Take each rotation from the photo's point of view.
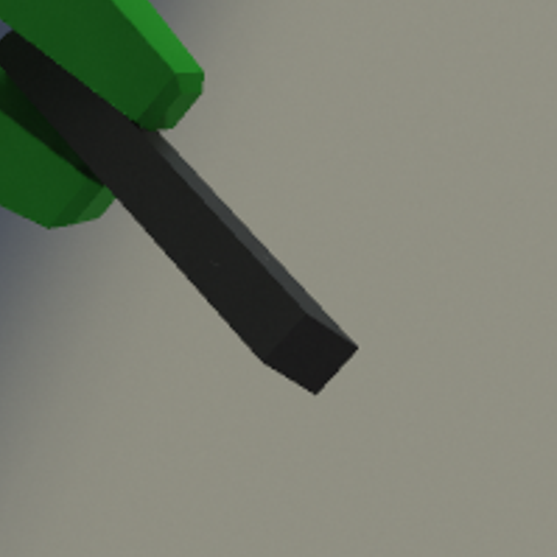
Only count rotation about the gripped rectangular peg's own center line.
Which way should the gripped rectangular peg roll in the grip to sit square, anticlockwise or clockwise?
Anticlockwise

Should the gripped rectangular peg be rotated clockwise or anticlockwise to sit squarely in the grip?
Anticlockwise
